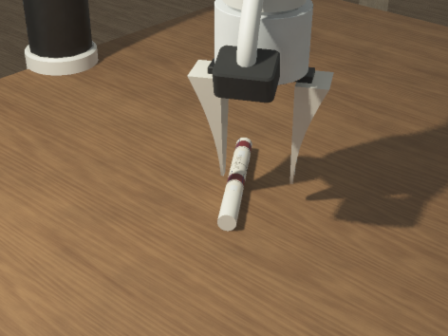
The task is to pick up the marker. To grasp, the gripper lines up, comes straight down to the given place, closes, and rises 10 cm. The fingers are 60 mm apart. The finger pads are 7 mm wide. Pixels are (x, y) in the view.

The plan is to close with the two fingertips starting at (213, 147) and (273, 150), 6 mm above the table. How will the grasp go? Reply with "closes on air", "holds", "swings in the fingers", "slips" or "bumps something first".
holds
